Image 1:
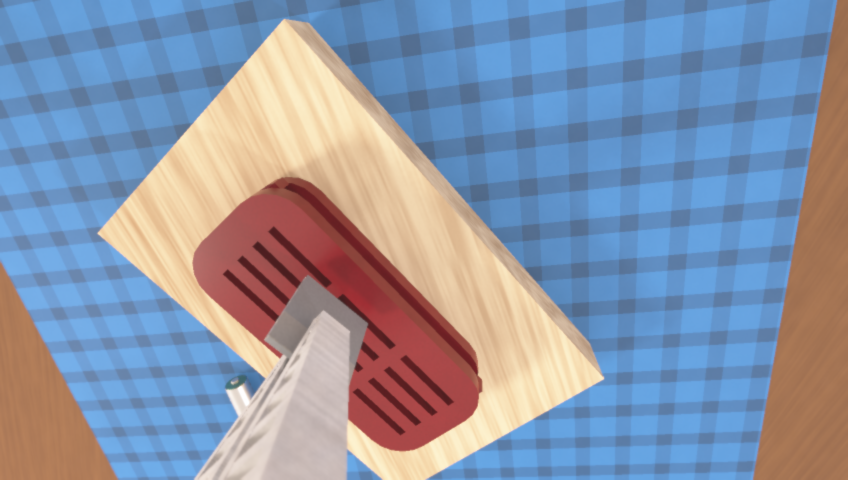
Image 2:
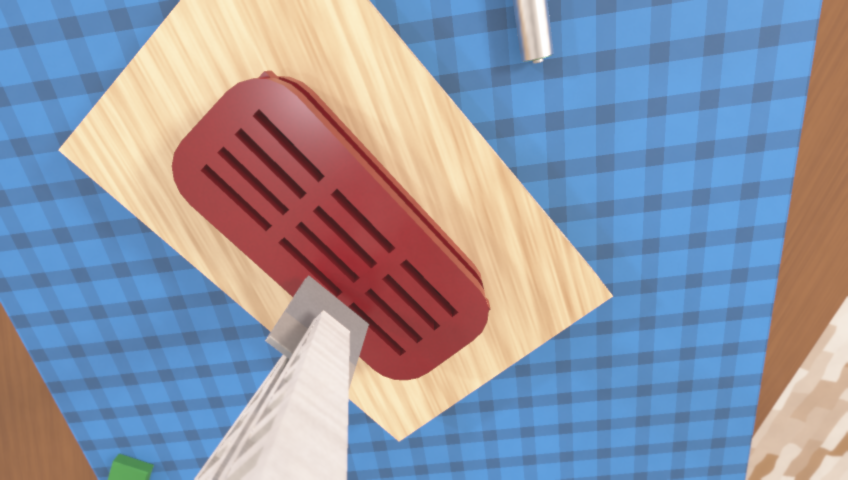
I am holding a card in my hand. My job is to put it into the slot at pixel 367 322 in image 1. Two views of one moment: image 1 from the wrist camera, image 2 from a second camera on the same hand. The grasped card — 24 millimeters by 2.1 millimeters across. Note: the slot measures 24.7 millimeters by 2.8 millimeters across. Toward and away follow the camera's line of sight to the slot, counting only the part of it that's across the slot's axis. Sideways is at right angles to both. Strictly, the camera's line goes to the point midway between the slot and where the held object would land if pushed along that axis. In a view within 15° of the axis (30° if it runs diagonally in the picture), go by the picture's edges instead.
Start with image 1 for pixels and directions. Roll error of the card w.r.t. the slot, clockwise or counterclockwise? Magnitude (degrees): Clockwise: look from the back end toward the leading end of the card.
counterclockwise, 5°
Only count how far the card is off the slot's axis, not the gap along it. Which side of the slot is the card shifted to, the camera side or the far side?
The camera side, 5.5 mm.
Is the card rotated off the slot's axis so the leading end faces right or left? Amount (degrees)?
left, 2°
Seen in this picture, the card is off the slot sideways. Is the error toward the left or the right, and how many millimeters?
Toward the left, 11.4 mm
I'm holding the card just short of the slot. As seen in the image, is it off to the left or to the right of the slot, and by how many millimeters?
To the left, 11.4 mm
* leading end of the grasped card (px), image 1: (336, 301)
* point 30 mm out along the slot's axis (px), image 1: (343, 385)
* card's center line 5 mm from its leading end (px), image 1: (332, 309)
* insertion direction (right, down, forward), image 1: [0.09, -0.39, 0.92]
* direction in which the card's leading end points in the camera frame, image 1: [0.05, -0.38, 0.92]
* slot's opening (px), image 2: (311, 267)
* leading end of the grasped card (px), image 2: (337, 302)
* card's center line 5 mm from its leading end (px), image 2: (333, 310)
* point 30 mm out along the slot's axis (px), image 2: (281, 319)
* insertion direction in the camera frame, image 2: [0.02, -0.37, 0.93]
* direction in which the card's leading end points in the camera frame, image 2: [0.05, -0.38, 0.92]
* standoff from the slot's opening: 4.0 mm
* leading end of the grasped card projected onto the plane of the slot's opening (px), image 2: (339, 295)
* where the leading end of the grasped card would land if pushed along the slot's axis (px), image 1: (339, 294)
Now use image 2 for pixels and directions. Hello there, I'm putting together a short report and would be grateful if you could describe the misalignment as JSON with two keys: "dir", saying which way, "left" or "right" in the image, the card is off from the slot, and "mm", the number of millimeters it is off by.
{"dir": "right", "mm": 11.7}
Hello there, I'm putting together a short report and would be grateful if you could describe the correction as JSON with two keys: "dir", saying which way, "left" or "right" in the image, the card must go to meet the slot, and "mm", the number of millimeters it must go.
{"dir": "left", "mm": 11.7}
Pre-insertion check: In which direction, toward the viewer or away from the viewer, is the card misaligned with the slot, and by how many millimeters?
Away from the viewer, 4.9 mm
